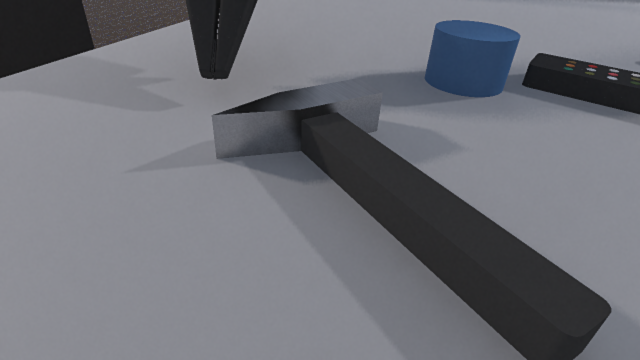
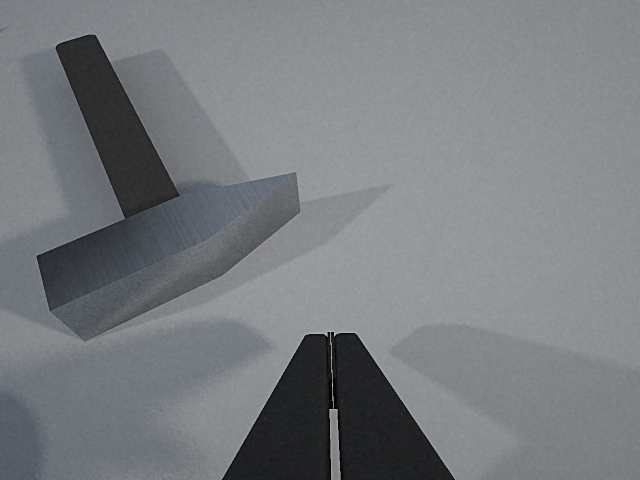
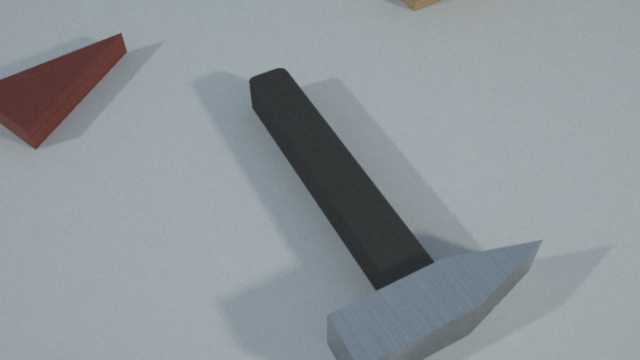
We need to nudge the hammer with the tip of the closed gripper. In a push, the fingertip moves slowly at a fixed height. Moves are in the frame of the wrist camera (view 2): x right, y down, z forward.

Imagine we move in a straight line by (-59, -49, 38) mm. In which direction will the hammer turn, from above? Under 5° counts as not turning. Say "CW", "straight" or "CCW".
CCW
